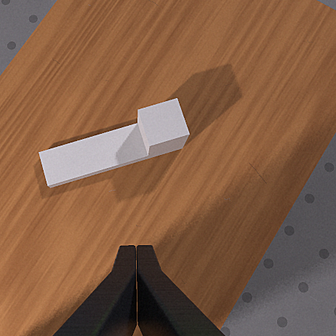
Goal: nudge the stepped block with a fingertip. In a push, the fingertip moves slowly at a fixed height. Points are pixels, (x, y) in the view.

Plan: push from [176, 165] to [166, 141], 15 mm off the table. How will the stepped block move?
It slides, and turns counterclockwise by about 15° (seen from above).
